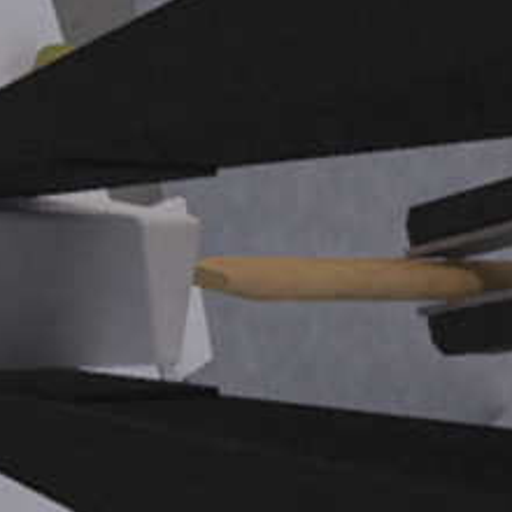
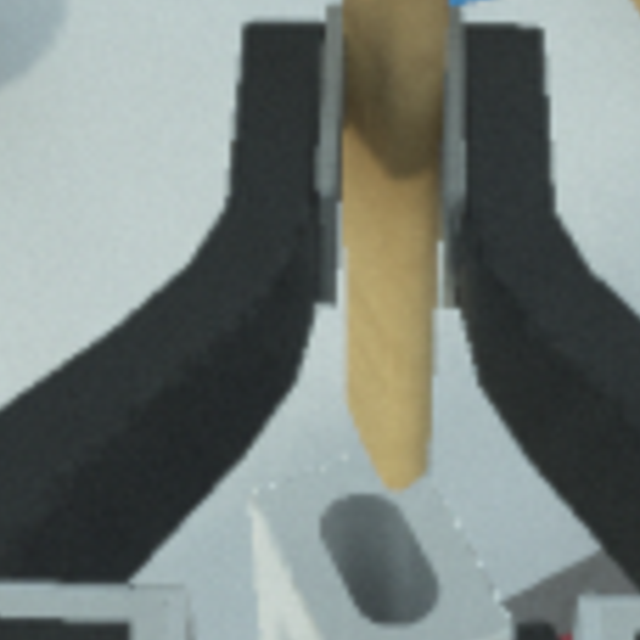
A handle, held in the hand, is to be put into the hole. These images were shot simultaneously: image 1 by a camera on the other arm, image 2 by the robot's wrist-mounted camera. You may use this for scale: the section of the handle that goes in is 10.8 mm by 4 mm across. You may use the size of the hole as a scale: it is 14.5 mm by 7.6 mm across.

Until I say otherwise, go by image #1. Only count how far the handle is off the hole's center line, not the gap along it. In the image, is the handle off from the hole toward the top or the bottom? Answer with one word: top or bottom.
bottom
